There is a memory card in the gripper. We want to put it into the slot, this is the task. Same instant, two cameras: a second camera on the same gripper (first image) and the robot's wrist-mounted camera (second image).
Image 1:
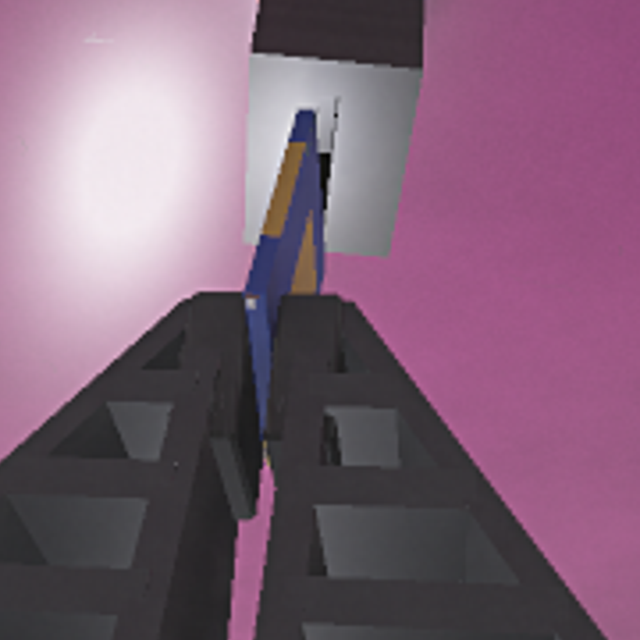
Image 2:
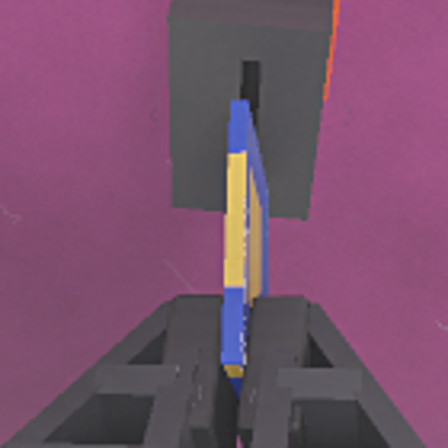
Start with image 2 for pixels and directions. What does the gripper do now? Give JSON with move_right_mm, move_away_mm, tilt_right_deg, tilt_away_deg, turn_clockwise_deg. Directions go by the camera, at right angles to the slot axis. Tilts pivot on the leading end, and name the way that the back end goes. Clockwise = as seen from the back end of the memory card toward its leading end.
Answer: {"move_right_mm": -0.8, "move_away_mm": 0.4, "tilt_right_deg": -6, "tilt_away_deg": -12, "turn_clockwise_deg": 8}
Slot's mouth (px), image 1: [321, 164]
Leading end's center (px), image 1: [312, 189]
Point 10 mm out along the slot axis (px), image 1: [315, 227]
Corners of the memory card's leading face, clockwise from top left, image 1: [297, 107], [315, 107], [326, 265], [310, 264]
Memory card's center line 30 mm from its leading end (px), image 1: [268, 370]
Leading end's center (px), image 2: [251, 149]
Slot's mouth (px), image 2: [247, 128]
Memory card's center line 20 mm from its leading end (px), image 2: [248, 295]
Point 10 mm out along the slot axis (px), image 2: [239, 185]
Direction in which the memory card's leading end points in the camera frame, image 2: [0.00, -0.84, 0.55]
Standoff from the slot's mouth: 4.0 mm
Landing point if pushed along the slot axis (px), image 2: [254, 127]
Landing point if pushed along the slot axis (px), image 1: [315, 165]
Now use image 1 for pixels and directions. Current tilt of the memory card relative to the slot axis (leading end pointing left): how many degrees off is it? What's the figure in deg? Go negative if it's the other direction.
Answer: -5
